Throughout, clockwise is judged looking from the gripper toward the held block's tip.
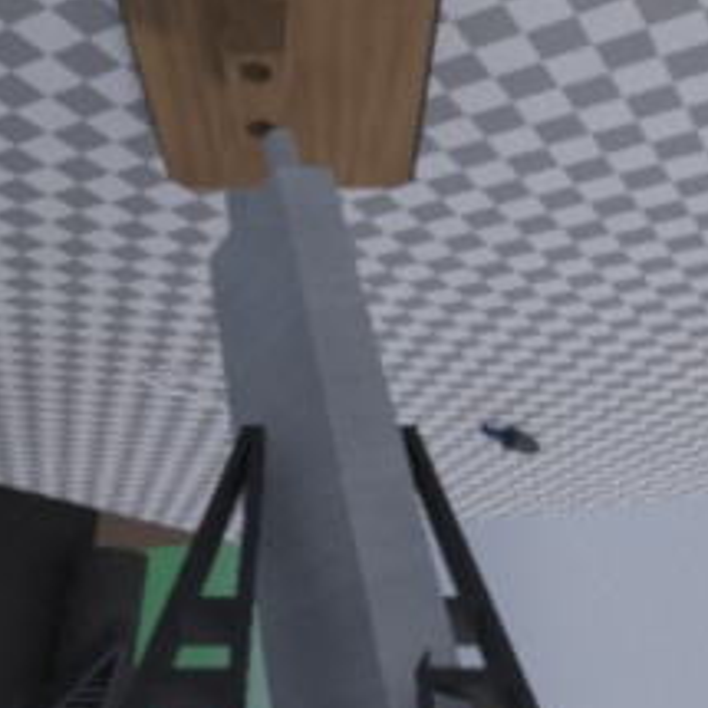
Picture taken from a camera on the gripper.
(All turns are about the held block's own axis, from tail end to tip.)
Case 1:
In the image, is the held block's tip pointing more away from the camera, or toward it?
Away

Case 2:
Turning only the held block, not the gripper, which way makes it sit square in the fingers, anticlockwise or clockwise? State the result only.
Anticlockwise

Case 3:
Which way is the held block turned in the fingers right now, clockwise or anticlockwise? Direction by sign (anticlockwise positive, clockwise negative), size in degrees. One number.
-26
